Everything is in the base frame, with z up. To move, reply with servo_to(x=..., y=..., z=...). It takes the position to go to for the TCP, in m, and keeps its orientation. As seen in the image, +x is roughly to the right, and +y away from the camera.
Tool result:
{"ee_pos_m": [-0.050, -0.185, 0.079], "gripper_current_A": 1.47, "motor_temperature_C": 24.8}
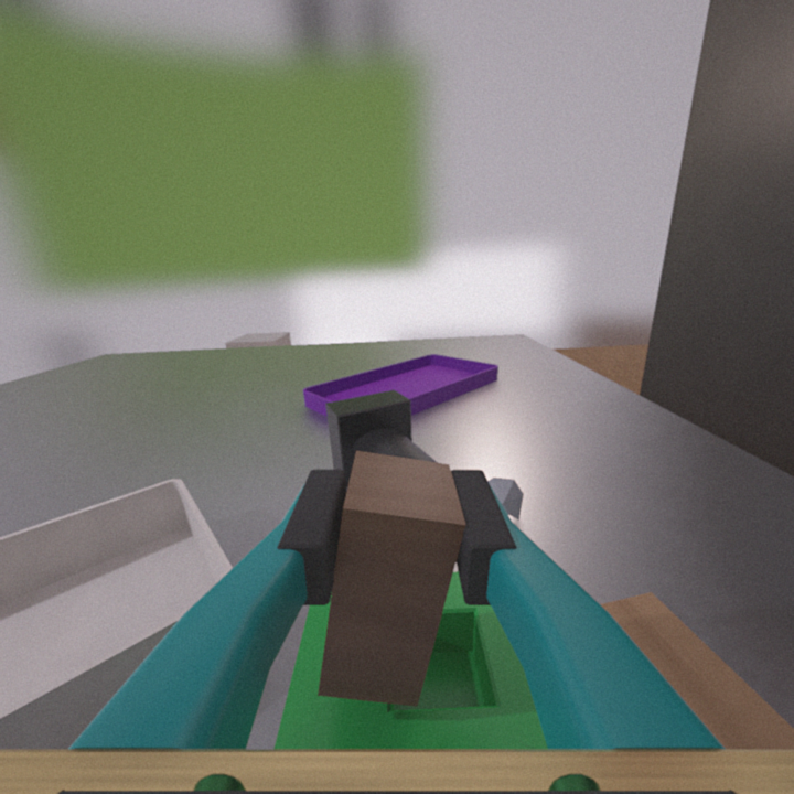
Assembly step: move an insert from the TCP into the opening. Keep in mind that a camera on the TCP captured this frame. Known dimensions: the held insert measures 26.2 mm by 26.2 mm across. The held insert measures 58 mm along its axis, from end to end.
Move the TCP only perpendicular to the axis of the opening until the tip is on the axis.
servo_to(x=-0.030, y=-0.179, z=0.079)
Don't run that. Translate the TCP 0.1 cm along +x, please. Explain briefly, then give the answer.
Now at [-0.050, -0.185, 0.079]
Move by [0.001, 0.000, 0.000]
x: -0.050 + 0.001 = -0.049
y: -0.185 + 0.000 = -0.185
z: 0.079 + 0.000 = 0.079
Answer: servo_to(x=-0.049, y=-0.185, z=0.079)
